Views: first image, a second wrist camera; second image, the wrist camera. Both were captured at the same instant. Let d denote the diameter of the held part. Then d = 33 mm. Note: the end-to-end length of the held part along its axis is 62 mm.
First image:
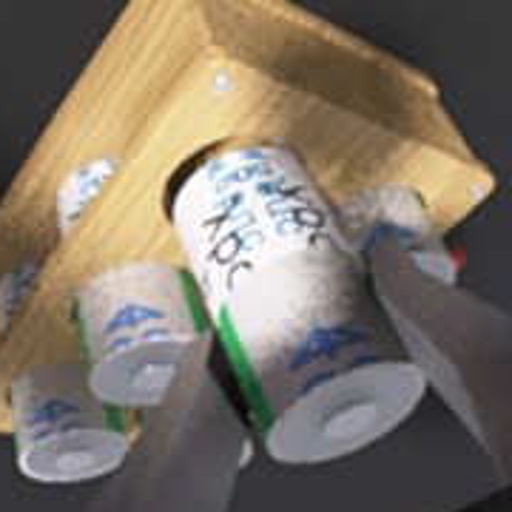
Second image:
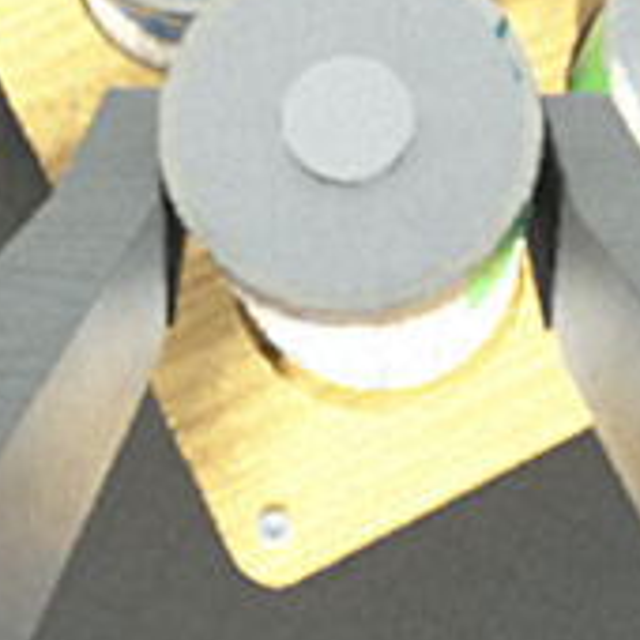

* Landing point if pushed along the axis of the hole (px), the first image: (238, 192)
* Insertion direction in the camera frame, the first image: [-0.31, -0.75, 0.58]
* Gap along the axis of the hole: 3 mm
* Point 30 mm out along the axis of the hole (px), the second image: (389, 211)
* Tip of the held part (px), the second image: (377, 248)
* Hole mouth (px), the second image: (377, 266)
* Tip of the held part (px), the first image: (241, 201)
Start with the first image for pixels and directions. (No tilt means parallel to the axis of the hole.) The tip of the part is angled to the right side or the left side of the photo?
It is angled to the left side.
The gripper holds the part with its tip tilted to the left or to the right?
The tip is tilted to the left.
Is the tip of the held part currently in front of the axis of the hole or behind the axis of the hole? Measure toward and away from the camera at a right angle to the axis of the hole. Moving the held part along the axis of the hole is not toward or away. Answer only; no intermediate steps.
Behind
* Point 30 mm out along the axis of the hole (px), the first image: (272, 290)
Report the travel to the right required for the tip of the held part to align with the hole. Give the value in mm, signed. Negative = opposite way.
0
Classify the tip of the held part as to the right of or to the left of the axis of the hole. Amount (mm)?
0 mm
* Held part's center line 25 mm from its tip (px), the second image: (367, 206)
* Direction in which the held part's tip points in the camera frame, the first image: [-0.37, -0.70, 0.61]
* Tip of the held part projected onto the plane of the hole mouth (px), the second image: (376, 253)
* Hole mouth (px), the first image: (235, 189)
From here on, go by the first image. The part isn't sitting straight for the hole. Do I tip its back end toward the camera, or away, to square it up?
Away
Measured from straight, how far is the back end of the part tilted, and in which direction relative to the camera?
2°, toward the camera
